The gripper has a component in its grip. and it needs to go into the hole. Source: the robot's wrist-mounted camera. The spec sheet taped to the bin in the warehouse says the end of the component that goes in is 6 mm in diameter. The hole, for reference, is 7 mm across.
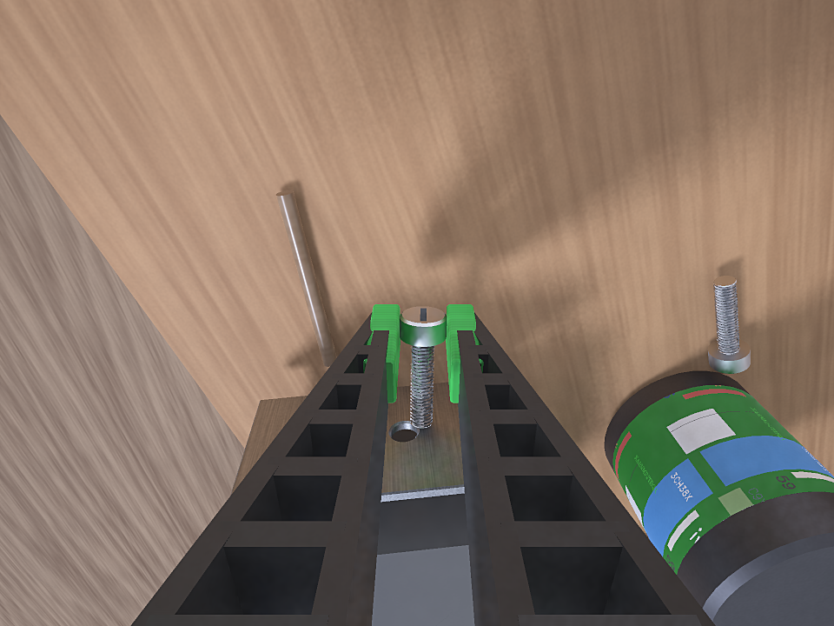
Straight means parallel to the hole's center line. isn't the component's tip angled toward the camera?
yes
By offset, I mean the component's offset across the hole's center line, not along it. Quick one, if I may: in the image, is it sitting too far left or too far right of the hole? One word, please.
right
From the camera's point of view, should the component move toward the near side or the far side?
Toward the near side.
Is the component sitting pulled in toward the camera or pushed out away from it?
Pushed out away from the camera, 2 mm.
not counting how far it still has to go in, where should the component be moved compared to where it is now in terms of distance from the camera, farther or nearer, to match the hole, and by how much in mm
nearer, 2 mm
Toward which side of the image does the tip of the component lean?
Left
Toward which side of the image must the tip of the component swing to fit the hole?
Right
